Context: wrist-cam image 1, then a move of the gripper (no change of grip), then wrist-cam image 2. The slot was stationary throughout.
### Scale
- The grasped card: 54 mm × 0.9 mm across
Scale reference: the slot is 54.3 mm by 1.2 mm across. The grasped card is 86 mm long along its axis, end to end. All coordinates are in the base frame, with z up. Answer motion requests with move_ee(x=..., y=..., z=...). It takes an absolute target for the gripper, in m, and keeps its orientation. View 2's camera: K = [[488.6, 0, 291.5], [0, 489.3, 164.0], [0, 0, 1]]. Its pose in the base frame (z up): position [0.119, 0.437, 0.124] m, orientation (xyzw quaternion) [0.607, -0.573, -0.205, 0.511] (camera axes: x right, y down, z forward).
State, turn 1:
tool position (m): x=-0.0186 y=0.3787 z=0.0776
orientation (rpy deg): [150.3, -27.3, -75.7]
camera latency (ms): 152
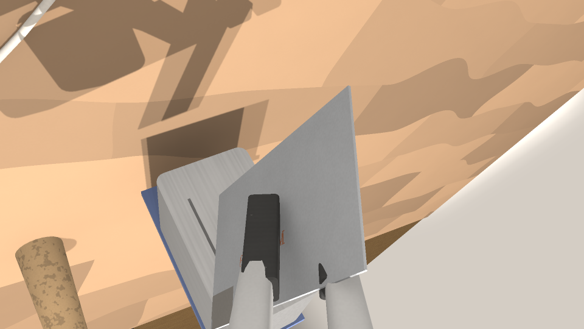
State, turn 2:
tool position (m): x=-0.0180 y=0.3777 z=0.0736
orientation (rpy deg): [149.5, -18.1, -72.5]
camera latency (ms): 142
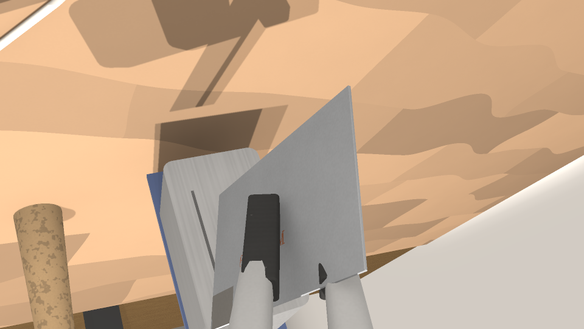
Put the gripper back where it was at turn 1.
move_ee(x=-0.0186, y=0.3787, z=0.0776)

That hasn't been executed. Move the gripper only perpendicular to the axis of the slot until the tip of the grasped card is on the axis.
move_ee(x=-0.0180, y=0.3775, z=0.0666)

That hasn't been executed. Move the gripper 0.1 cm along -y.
move_ee(x=-0.0180, y=0.3767, z=0.0736)
